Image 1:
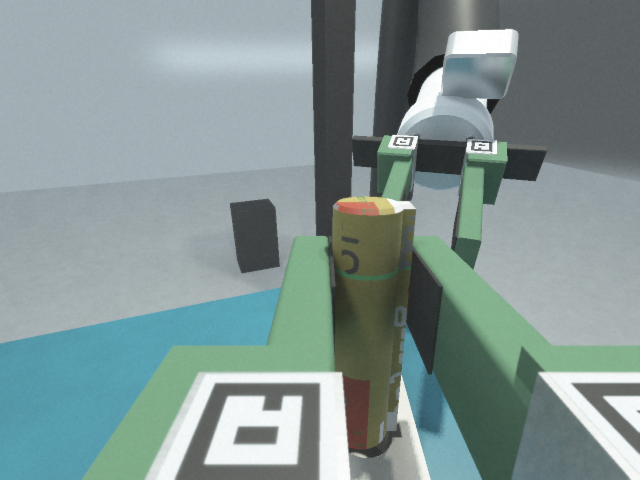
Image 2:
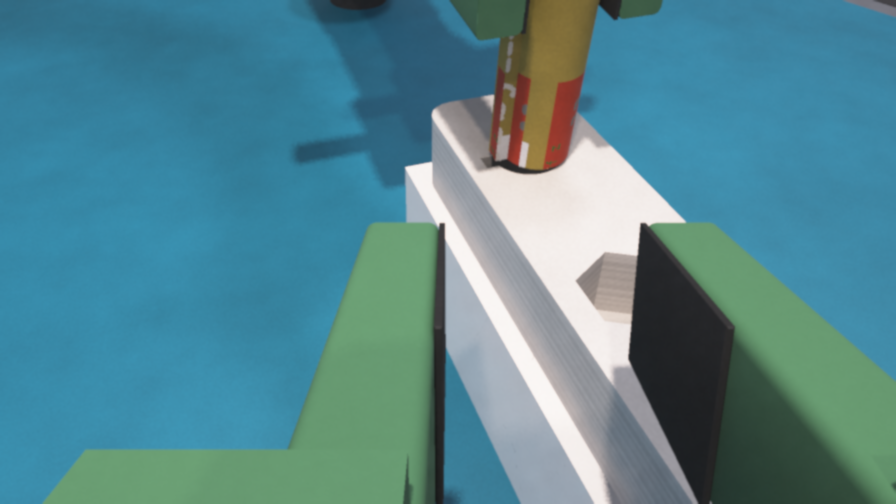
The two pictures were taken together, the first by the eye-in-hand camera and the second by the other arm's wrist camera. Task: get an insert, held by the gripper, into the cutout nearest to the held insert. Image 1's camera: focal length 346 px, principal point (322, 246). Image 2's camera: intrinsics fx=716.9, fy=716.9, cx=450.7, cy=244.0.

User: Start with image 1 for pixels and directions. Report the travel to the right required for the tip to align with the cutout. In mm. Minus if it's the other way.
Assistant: 2.0
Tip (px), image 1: (358, 427)
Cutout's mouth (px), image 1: (363, 430)
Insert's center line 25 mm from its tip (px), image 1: (360, 368)
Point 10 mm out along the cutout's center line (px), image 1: (365, 410)
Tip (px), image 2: (533, 150)
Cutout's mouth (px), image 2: (526, 154)
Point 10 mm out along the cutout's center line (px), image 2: (529, 123)
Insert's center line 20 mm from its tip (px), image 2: (543, 89)
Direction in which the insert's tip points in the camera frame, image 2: [-0.04, 0.69, 0.72]
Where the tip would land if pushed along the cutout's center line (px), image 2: (533, 153)
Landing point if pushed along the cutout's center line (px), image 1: (358, 429)
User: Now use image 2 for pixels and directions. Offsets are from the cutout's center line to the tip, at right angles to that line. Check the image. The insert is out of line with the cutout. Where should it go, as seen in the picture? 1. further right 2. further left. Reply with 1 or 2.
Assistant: 2
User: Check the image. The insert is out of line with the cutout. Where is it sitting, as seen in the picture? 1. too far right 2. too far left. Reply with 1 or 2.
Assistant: 1
